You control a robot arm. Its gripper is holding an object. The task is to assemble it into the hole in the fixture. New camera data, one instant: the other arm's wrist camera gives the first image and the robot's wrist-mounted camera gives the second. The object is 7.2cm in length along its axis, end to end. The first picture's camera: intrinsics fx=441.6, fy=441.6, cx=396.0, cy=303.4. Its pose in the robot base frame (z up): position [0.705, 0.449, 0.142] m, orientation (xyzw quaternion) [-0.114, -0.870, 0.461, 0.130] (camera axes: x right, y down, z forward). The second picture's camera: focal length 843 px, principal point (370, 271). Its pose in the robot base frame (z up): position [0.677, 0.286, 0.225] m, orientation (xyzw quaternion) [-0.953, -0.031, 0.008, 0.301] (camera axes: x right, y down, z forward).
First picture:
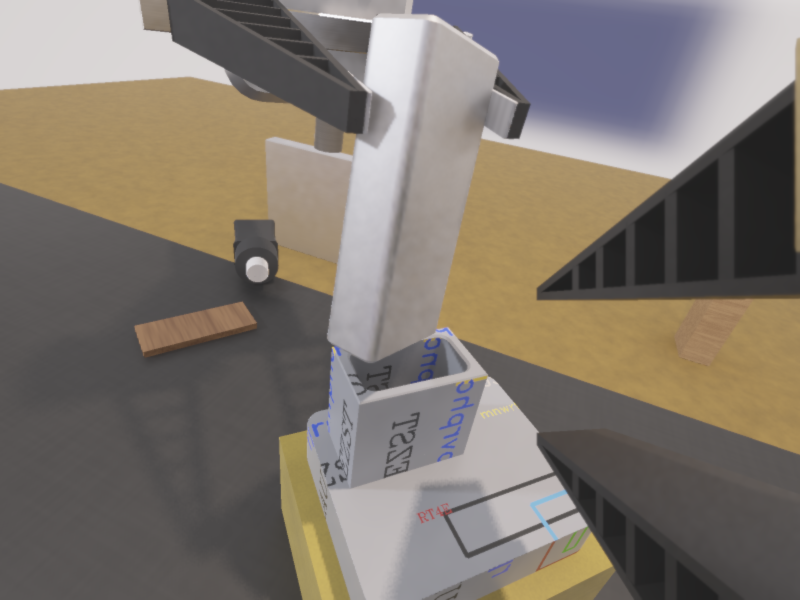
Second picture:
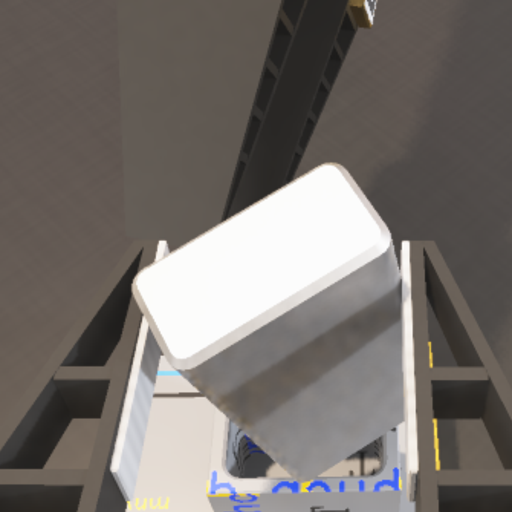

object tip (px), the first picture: (384, 337)
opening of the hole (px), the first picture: (409, 360)
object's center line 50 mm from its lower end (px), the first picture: (421, 145)
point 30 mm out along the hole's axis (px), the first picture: (425, 270)
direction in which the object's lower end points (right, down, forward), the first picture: [-0.18, 0.92, 0.35]
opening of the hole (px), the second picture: (305, 436)
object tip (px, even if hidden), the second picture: (348, 412)
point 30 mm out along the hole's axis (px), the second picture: (295, 369)
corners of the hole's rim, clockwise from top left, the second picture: (230, 401), (381, 398), (384, 474), (223, 477)
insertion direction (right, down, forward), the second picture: [0.00, 0.57, 0.82]
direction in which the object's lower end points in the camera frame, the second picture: [0.14, 0.42, 0.90]
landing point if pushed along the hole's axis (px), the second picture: (349, 434)
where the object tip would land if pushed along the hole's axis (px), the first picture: (380, 366)
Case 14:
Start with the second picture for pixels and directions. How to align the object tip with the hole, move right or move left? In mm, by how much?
left, 9 mm
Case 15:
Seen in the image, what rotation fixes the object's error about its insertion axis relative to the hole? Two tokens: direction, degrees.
clockwise 29
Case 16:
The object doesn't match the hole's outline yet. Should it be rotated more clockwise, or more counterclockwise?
It should be rotated more clockwise.
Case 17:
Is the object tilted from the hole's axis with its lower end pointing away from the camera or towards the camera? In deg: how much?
away, 9 degrees
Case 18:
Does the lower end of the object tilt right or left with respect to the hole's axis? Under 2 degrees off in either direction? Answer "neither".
right
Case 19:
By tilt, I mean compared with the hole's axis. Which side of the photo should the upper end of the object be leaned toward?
The right.
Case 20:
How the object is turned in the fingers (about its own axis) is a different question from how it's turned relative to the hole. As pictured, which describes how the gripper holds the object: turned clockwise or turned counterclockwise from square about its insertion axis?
It's held turned counterclockwise from square.
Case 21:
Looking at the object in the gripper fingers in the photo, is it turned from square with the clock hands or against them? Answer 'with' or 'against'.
against
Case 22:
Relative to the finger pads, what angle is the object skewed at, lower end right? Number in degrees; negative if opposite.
8
